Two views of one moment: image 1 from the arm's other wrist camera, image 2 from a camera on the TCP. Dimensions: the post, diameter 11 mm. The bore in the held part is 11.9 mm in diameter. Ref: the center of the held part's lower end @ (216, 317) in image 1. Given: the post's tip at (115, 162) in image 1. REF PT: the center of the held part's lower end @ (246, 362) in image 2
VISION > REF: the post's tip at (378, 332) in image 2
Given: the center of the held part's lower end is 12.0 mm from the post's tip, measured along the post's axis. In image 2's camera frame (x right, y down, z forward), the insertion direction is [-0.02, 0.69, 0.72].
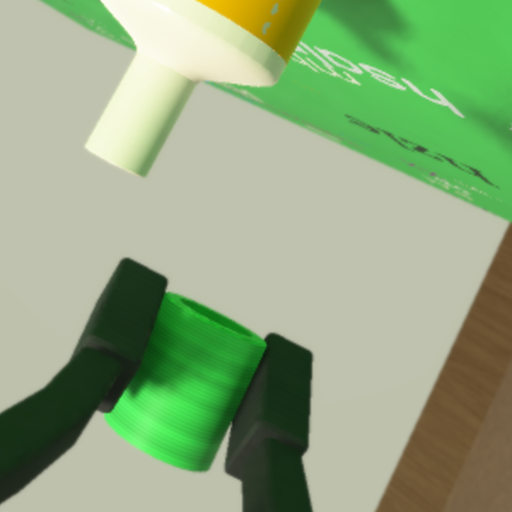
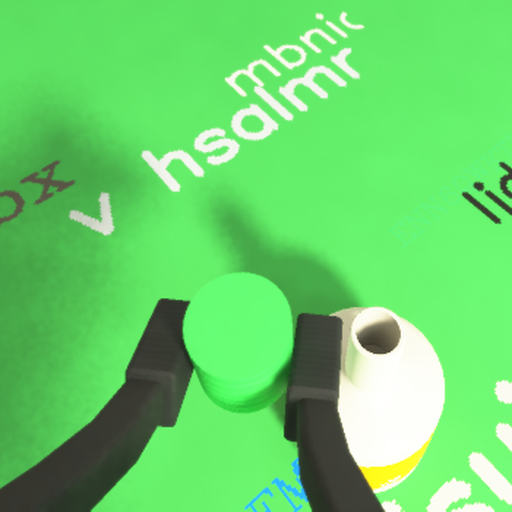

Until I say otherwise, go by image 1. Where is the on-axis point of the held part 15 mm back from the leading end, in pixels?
(167, 417)
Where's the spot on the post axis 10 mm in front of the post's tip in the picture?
(84, 218)
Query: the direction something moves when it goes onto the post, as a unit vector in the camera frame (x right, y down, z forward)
[0.47, -0.87, 0.15]
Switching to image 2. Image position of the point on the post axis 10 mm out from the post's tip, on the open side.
(383, 309)
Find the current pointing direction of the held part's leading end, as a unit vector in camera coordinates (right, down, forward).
[0.00, 0.64, 0.77]
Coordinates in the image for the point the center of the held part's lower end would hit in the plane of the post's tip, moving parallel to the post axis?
(248, 388)
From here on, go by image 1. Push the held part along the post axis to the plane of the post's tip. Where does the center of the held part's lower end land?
(254, 242)
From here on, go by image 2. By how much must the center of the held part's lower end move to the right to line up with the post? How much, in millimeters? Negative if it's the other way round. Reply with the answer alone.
24.1
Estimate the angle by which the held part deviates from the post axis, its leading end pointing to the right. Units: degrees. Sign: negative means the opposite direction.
1.0
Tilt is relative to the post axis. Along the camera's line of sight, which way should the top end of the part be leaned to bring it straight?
Away from the camera
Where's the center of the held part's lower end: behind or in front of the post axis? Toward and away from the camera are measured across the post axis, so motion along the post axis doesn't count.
In front
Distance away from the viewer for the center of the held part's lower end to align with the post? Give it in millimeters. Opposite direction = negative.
13.1
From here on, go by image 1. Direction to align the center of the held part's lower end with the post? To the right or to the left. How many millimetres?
Left, 24.8 mm
